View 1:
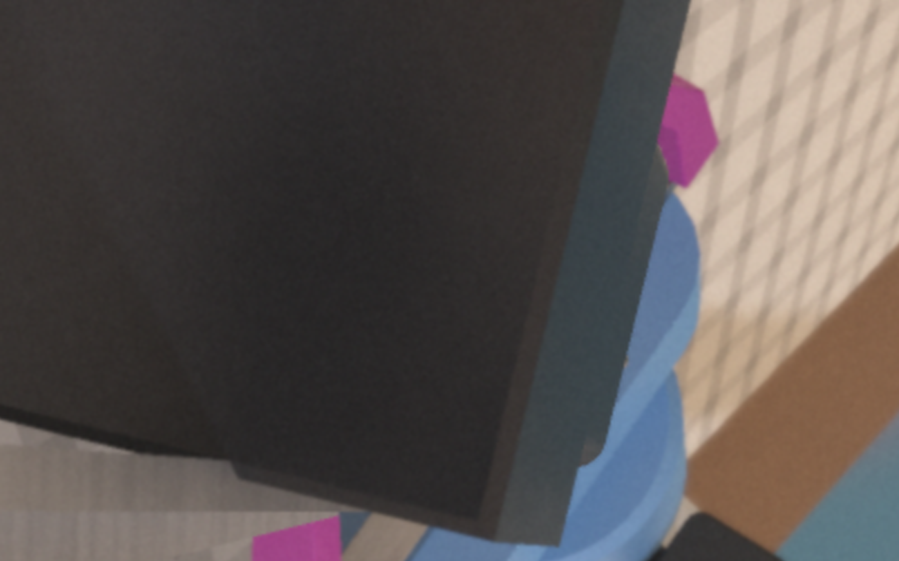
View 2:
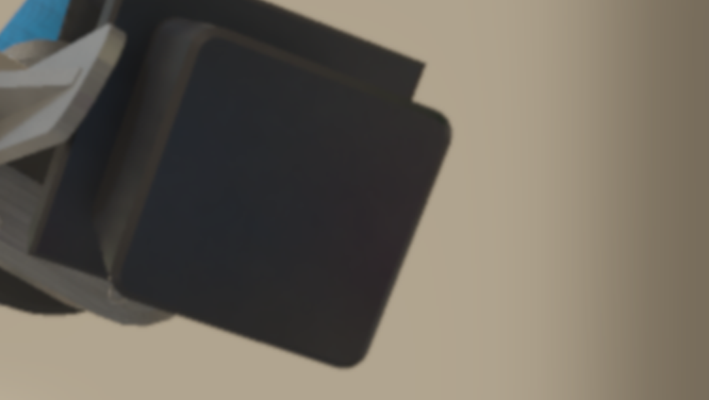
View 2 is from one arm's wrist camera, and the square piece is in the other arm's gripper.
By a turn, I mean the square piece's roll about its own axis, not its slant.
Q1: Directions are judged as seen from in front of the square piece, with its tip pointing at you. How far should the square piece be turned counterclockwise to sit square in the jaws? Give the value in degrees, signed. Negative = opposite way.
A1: -11.8

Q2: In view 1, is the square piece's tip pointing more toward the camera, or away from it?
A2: away

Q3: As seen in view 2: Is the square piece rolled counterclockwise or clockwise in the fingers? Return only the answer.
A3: counterclockwise

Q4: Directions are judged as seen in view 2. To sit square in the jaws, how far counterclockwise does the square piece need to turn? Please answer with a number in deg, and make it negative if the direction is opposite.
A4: -11.8
